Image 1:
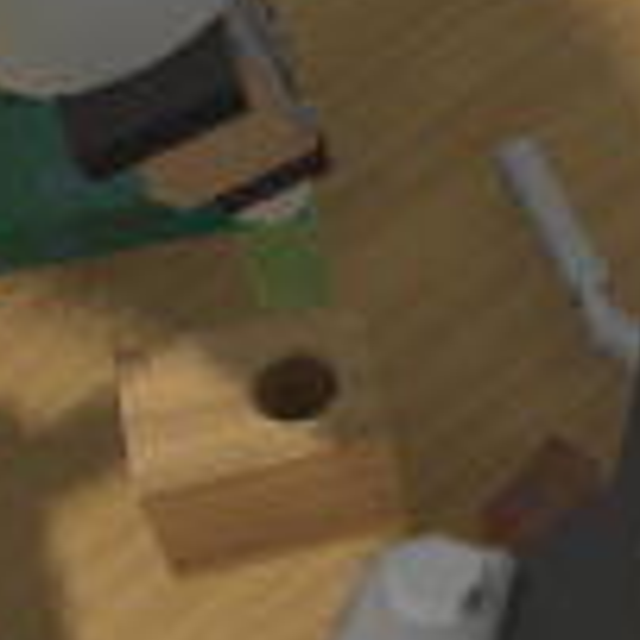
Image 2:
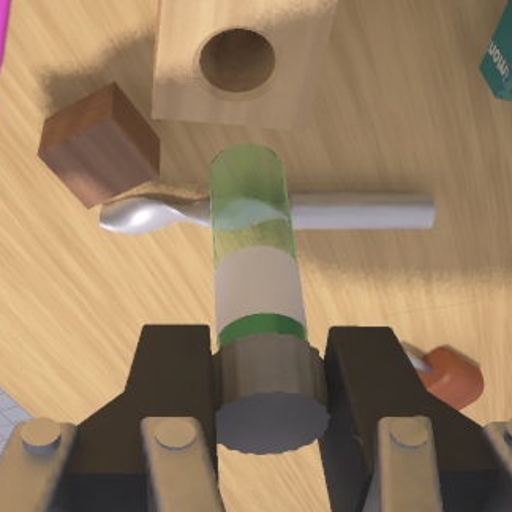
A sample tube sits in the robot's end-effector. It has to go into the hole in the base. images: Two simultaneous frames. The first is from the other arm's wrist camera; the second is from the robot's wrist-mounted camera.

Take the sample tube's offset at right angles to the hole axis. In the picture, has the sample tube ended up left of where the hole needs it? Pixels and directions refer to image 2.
Yes

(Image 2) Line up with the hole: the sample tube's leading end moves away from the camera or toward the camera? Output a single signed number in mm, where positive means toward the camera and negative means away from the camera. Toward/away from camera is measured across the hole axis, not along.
5

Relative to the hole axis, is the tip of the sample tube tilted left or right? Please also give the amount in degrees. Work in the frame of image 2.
0.0°

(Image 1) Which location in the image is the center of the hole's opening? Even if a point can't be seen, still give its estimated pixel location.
(293, 383)

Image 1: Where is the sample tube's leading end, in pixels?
(294, 287)

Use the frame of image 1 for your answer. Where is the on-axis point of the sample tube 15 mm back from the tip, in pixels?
(281, 236)

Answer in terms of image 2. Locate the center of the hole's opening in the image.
(238, 65)

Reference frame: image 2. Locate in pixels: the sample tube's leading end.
(245, 169)

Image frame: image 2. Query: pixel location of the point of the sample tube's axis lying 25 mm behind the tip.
(255, 267)

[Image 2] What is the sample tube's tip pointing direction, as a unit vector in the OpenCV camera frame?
[0.01, -0.82, 0.57]

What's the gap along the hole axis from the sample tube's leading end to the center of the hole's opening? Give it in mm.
29 mm

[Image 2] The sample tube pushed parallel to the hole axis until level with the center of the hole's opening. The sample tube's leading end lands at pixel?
(236, 84)

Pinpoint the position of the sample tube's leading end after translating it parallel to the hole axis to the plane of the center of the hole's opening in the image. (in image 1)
(317, 377)
